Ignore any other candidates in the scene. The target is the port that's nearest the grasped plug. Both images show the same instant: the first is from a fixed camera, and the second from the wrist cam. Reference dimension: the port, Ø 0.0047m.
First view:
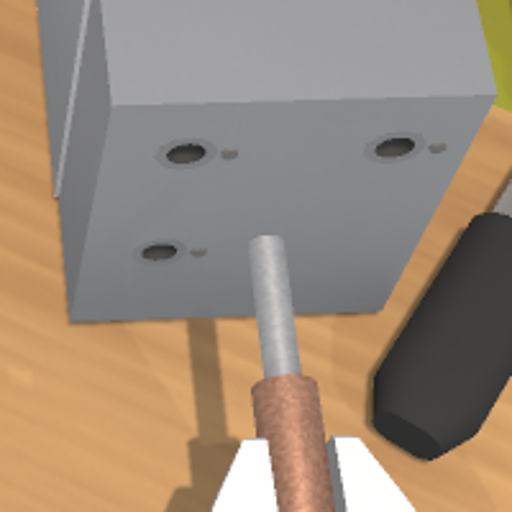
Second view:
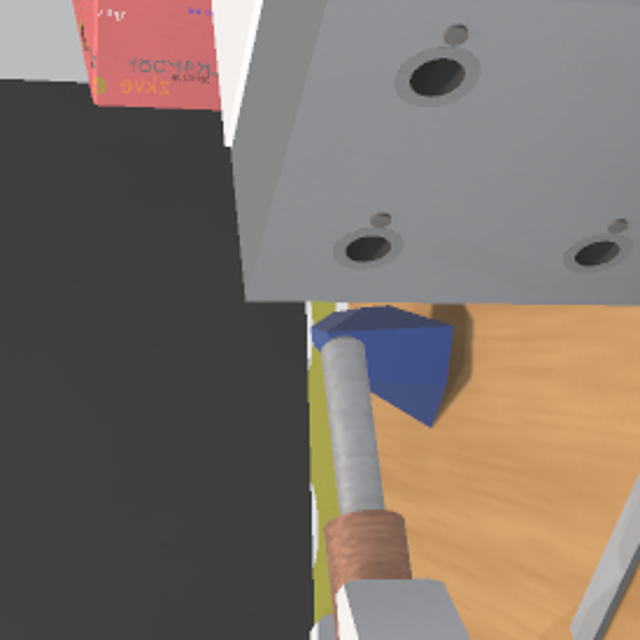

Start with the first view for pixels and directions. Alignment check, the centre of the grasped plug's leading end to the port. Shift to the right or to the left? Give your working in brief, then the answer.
Tip at (264, 238), port at (186, 153)
Gap along the axis ≈ 14.7 mm
Pushed straight in, it lands at (248, 126)
Its miss has a component of 65.0 px to the right
Scale that way ≈ 8.68 px/mm
Offset = 65.0 / 8.68 = 7.5 mm
Final answer: left
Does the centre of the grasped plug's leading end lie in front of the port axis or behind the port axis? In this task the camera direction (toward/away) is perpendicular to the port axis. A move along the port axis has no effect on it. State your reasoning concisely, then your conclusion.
The first view: tip at (264, 238), port at (186, 153)
The second view: tip at (341, 343), port at (368, 248)
Let g be the gap along the axis, d the offset away from the first view's camera, and s the offset to the right in the first view
s ≈ 7.5 mm
In the first view it looks 10.5 mm out along the axis: 0.87 g + 0.5 d - 0.01 s = 10.5
In the second view it looks -3.6 mm across the axis (right is positive): 1.0 d + 0.09 s = -3.6
Solving: g = 14.6 mm, d = -4.3 mm
Final answer: in front
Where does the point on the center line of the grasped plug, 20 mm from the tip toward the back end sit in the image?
(286, 404)
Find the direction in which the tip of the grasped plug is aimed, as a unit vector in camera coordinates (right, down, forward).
[-0.03, -0.88, 0.47]
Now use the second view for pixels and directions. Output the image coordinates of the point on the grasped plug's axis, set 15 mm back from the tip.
(360, 493)
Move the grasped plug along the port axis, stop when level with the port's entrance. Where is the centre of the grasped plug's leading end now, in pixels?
(324, 209)
